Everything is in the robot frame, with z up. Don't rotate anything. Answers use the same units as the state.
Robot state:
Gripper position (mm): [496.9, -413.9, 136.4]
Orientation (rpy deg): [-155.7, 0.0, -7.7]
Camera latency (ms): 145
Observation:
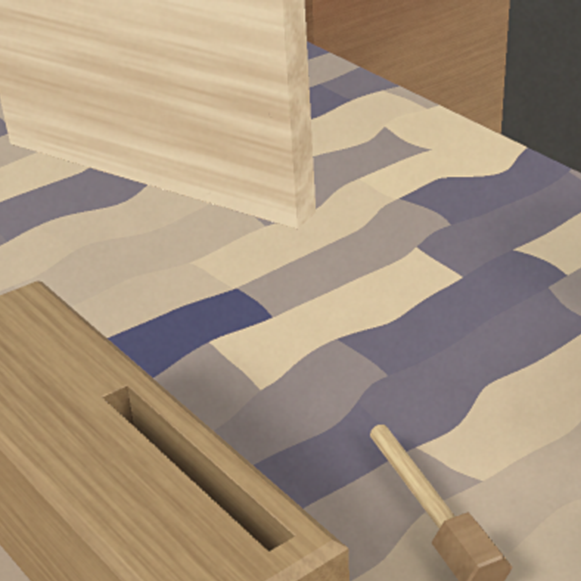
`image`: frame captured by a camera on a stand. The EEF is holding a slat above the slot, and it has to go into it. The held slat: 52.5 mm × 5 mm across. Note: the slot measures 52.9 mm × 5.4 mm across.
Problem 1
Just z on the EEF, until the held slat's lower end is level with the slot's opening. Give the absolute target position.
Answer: [496.9, -413.9, 79.2]
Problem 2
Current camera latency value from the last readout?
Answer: 145 ms
